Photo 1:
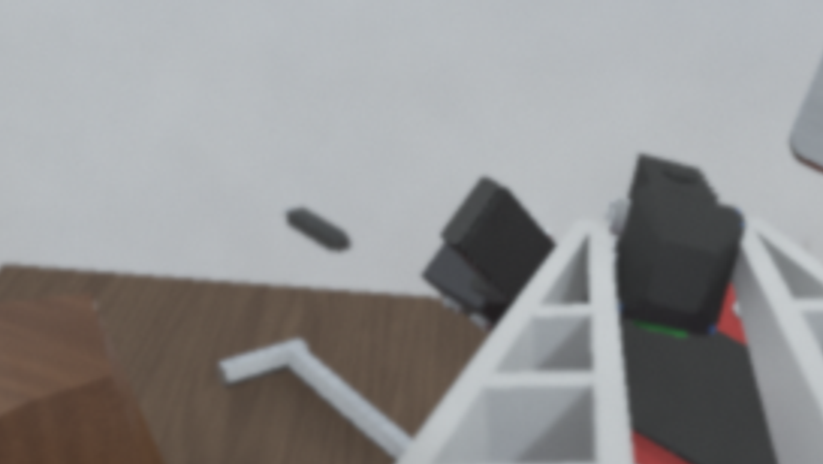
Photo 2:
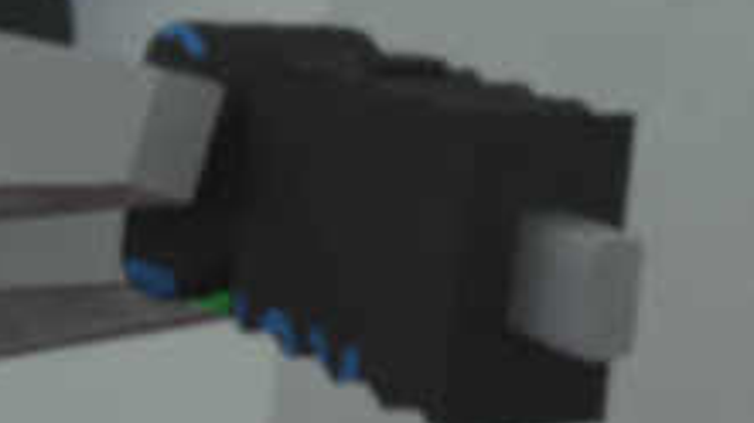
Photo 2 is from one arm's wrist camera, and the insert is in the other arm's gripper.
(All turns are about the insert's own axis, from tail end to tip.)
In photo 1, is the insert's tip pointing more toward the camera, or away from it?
away
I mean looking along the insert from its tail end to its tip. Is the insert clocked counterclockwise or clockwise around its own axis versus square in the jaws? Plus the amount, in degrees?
clockwise, 15 degrees
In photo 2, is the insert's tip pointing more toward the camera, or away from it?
toward
